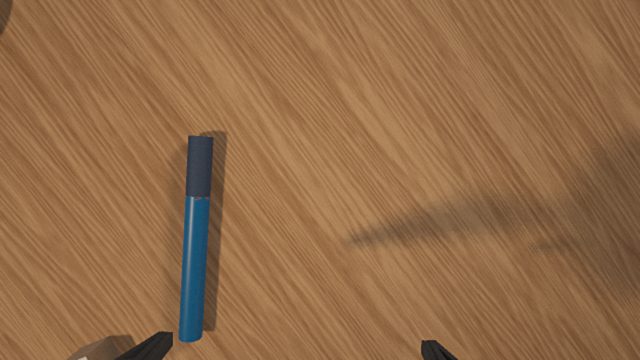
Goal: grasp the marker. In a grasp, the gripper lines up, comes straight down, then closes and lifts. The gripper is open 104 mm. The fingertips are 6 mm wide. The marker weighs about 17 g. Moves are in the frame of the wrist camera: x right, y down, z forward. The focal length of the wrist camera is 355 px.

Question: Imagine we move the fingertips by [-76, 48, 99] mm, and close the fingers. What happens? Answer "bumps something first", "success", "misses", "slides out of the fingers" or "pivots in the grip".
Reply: misses
